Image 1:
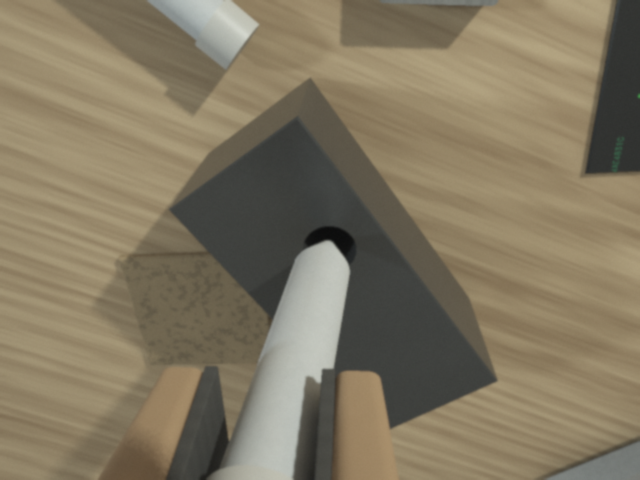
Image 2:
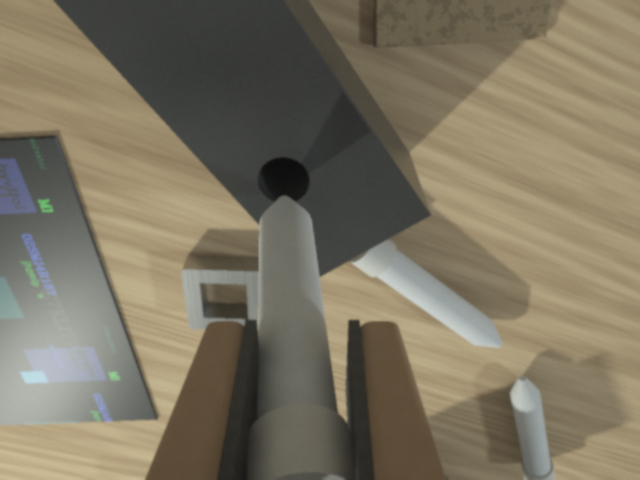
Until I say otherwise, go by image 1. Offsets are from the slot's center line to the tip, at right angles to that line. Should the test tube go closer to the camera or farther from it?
Farther
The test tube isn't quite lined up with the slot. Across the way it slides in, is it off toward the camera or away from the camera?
toward
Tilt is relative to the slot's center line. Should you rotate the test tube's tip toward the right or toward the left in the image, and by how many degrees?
Toward the left, 5°
